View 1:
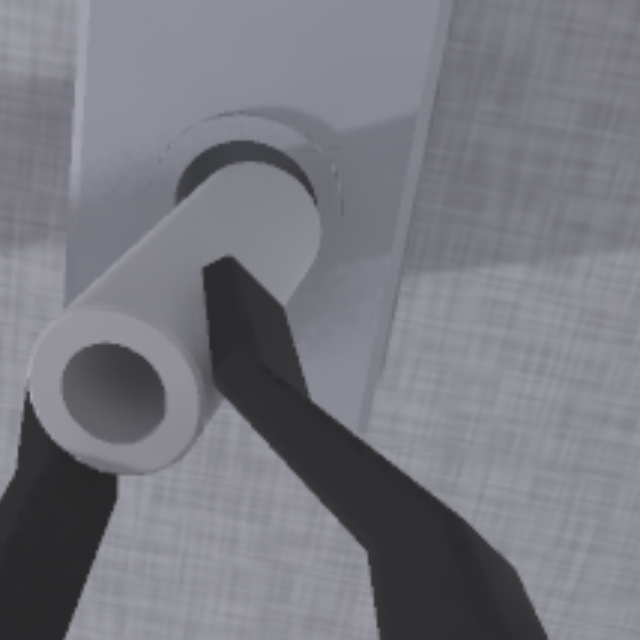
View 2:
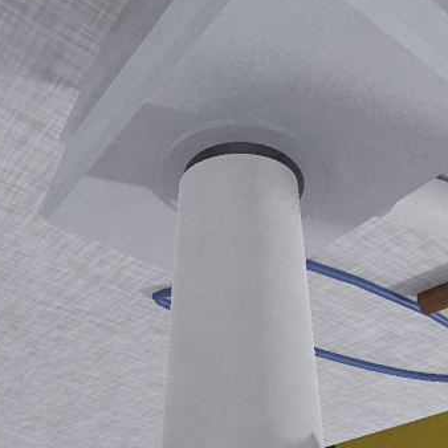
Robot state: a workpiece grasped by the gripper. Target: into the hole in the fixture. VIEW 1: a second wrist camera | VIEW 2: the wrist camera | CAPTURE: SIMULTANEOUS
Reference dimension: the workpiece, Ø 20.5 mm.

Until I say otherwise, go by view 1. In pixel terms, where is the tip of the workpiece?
(254, 228)
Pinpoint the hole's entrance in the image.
(245, 209)
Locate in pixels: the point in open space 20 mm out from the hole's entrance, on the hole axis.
(226, 264)
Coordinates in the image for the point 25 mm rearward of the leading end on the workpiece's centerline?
(207, 284)
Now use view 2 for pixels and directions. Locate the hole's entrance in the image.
(243, 185)
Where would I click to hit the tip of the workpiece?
(238, 188)
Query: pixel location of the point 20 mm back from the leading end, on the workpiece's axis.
(240, 302)
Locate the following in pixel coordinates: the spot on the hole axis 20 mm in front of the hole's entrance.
(236, 285)
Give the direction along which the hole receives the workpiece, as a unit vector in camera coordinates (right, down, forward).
[0.04, -0.68, 0.73]
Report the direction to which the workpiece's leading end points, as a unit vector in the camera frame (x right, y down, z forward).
[-0.03, -0.78, 0.63]
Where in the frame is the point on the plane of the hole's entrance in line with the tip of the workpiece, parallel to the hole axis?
(239, 176)
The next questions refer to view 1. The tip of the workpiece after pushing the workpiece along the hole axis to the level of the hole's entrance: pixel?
(257, 220)
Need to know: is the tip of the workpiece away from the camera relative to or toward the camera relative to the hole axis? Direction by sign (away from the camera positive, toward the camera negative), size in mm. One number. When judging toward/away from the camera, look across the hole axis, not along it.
1.2
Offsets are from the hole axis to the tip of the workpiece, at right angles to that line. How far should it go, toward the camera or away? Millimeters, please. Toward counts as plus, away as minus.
+1.2 mm
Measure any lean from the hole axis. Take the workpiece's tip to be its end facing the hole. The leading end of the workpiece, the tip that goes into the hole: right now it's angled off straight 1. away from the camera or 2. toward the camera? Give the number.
1
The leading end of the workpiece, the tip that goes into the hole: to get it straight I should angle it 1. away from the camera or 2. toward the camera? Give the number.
2
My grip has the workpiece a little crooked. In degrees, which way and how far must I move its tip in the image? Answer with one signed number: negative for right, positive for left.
9°
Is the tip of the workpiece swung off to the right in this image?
Yes.
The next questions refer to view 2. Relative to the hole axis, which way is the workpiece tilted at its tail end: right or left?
Right
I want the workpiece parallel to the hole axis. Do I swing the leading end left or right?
Right
